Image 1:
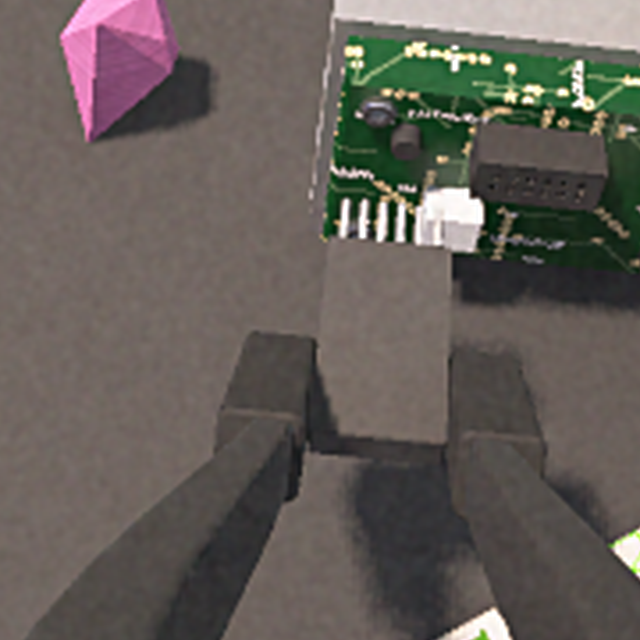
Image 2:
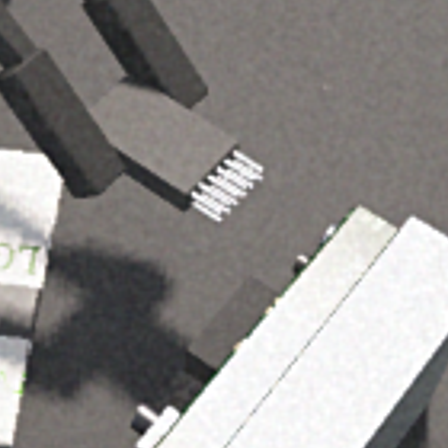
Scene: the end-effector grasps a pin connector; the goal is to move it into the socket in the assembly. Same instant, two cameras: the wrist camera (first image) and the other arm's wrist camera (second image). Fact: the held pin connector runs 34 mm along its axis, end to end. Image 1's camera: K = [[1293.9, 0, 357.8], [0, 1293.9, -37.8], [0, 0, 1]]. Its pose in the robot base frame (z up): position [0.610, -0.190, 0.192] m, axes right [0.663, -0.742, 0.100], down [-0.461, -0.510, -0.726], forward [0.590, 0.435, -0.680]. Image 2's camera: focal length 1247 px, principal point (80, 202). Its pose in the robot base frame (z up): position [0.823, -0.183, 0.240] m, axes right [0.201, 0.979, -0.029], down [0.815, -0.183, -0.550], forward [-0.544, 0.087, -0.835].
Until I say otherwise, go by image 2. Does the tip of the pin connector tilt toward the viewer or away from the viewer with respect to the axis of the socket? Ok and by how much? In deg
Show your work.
Tip at (241, 196)
30 mm back along its center line: (117, 116)
If it were straight, that would be at (115, 116)
The difference has a component of 1.8 px away from the viewer
At about 1.98 px/mm, that's 1.8 / 1.98 = 0.9 mm
Its tail end leans asin(0.9 / 30) = 2° that way, so its tip points toward the viewer
=> Toward, 2 deg

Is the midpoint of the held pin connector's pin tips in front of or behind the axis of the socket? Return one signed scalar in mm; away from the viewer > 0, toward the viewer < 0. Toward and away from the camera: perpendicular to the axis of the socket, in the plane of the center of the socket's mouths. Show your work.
Image 2: tip at (241, 196), socket at (217, 322)
Image 1: tip at (392, 211), socket at (537, 187)
Let g be the gap along the axis, d the offset away from image 2's camera, and s the offset downward in image 2
s ≈ -21.6 mm
In image 2 it looks 9.4 mm out along the axis: 0.97 g - 0.23 d - 0.01 s = 9.4
In image 1 it looks -20.0 mm across the axis (right is positive): -0.66 d + 0.75 s = -20.0
Solving: g = 10.8 mm, d = 5.8 mm
=> 5.8

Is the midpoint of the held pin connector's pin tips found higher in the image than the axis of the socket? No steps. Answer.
Yes
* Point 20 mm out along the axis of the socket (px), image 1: (544, 306)
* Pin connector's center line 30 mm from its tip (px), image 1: (378, 417)
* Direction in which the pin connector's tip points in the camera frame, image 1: [0.08, -0.69, 0.72]
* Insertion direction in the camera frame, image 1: [0.05, -0.68, 0.73]
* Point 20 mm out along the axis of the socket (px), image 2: (129, 262)
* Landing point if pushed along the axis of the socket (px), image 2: (289, 227)
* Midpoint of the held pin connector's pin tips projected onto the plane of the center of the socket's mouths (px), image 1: (394, 149)
